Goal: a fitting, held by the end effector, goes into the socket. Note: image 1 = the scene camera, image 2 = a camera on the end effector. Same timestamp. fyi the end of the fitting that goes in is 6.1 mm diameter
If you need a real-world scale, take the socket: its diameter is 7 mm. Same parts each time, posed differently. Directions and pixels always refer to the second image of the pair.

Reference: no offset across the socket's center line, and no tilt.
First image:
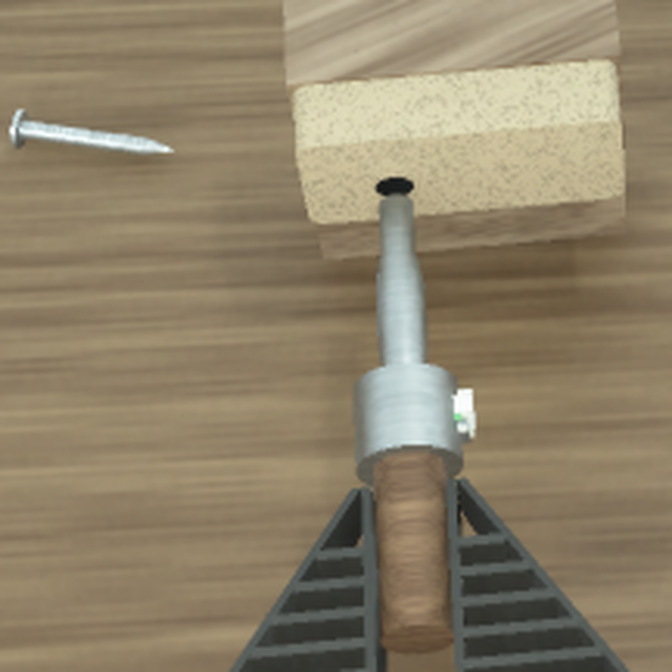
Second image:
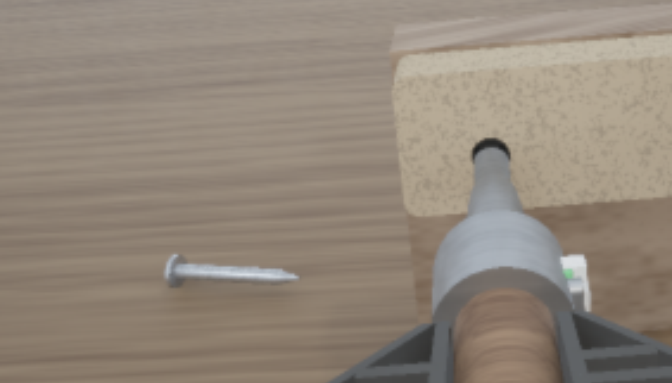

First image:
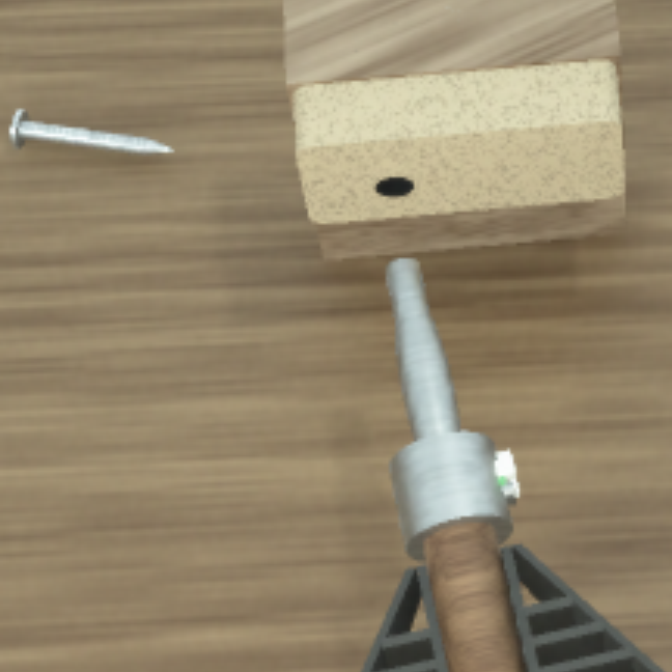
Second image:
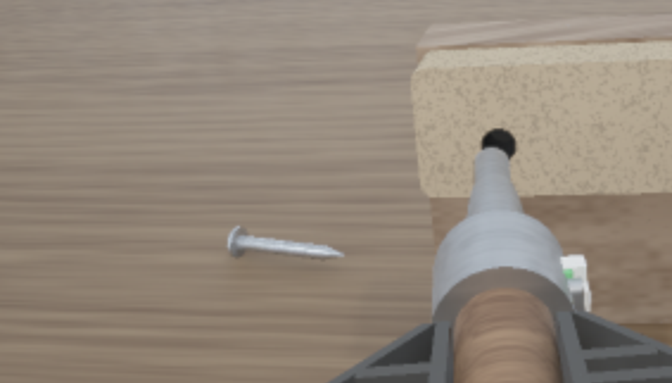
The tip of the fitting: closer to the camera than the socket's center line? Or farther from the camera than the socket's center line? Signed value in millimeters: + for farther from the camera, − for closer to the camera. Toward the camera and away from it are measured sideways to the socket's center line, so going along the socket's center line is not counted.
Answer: -3.7

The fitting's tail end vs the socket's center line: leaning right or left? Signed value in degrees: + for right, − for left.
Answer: 8
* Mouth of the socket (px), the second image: (498, 145)
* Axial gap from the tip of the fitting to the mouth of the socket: 18.1 mm

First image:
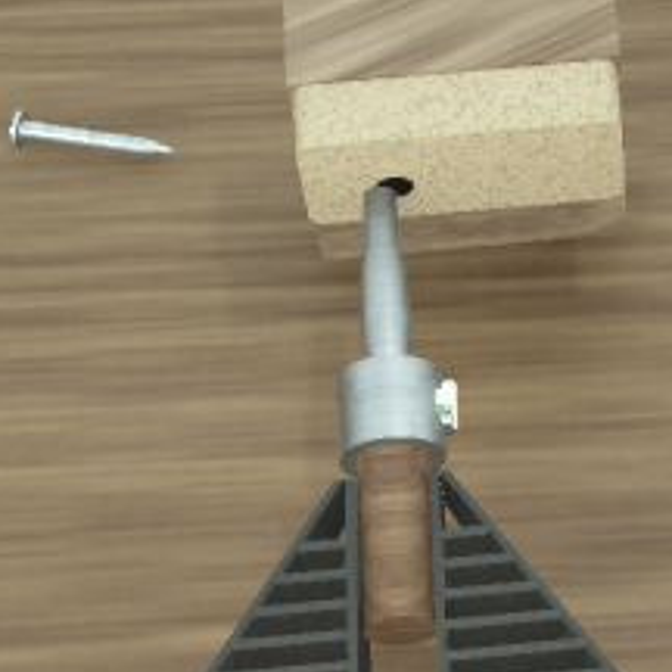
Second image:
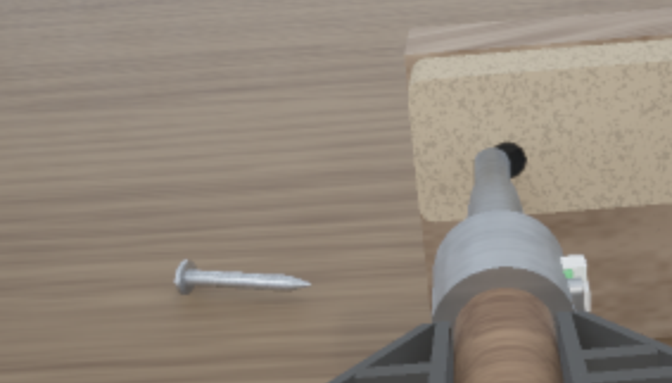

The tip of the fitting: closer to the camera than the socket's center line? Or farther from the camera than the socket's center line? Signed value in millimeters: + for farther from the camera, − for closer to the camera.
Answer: -0.3

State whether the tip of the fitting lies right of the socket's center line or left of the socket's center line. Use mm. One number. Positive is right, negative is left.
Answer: -2.7

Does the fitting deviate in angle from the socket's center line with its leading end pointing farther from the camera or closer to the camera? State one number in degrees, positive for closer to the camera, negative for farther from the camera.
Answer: 0

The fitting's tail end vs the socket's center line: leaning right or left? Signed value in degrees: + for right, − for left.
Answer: 0
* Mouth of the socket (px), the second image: (506, 160)
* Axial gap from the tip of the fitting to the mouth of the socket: 1.4 mm
